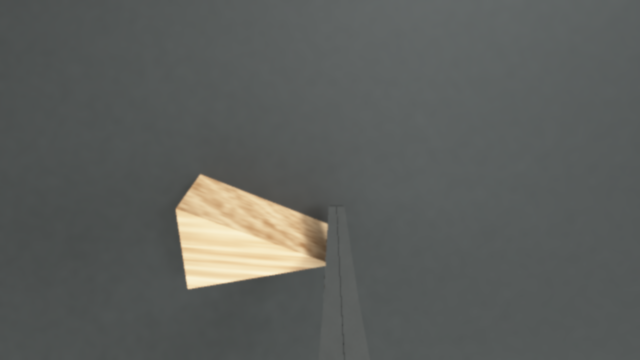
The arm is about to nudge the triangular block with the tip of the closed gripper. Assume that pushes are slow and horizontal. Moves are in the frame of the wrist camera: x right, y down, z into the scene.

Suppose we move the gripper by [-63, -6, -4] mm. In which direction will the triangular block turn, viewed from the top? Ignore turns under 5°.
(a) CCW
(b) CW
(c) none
a

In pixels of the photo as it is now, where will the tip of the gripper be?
[200, 196]
